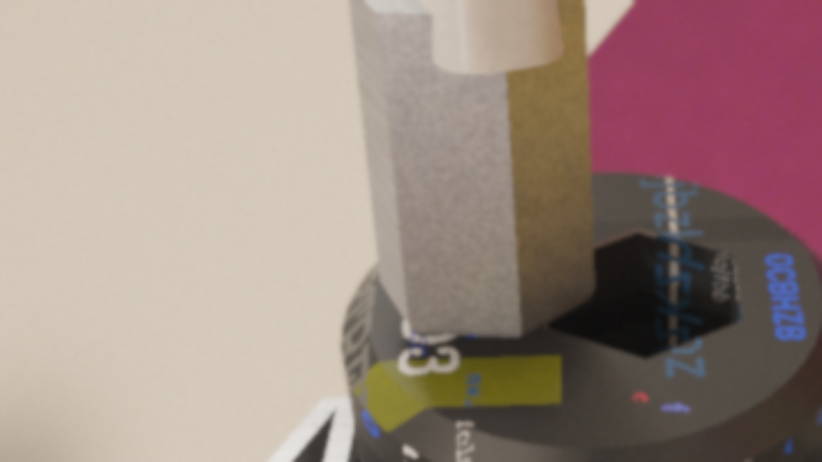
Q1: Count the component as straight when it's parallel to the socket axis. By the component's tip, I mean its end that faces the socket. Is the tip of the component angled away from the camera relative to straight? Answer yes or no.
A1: no
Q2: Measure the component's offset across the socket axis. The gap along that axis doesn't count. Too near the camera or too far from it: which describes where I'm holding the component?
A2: Too near the camera.
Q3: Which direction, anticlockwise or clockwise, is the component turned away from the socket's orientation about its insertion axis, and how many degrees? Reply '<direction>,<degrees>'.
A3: anticlockwise,20
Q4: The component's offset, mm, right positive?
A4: -12 mm
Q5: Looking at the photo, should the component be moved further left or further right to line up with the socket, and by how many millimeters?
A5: Further right, 12 mm
